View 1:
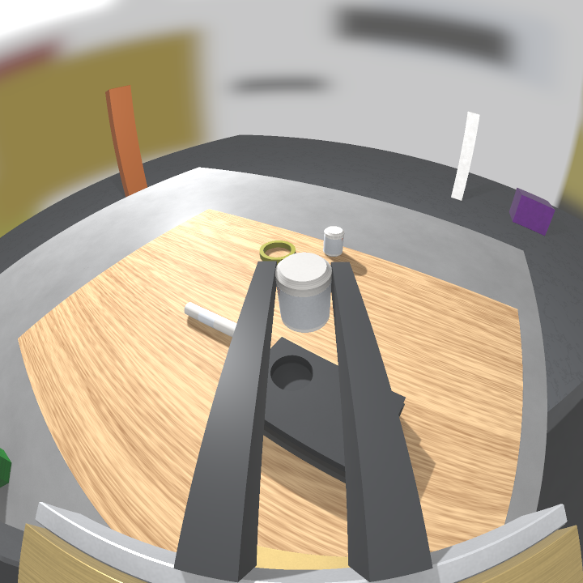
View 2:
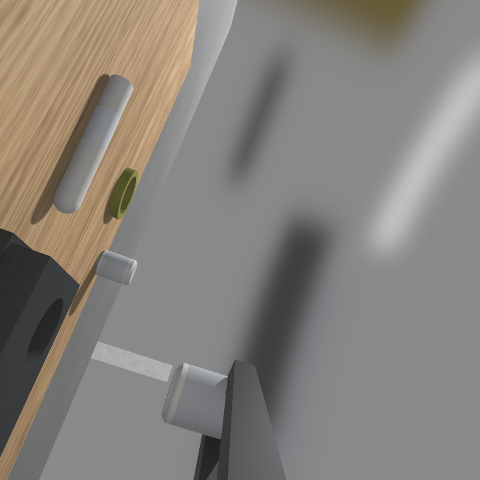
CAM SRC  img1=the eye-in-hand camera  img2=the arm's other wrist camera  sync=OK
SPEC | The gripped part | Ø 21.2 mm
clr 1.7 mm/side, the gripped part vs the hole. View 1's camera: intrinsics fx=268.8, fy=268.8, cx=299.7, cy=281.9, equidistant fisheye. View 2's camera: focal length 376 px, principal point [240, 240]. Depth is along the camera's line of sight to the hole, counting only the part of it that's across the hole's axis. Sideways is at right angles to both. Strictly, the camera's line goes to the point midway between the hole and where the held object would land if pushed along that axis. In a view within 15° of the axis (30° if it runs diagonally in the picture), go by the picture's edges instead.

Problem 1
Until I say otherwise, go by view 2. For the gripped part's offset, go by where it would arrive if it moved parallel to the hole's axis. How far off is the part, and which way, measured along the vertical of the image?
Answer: 6.2 mm toward the bottom
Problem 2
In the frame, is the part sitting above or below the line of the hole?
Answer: Below
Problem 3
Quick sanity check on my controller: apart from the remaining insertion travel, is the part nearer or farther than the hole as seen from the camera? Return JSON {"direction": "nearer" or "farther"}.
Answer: {"direction": "farther"}
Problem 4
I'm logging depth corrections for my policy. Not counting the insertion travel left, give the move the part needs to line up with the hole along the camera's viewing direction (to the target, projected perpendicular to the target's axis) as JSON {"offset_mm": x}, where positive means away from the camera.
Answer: {"offset_mm": -3.2}
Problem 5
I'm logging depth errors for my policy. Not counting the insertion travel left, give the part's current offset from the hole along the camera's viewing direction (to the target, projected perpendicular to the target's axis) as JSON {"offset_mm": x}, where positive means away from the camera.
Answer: {"offset_mm": 3.2}
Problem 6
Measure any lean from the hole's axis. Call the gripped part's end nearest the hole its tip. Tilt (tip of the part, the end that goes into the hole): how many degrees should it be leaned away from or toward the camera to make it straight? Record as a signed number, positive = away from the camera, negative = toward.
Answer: -3.6°
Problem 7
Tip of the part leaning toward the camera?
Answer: No
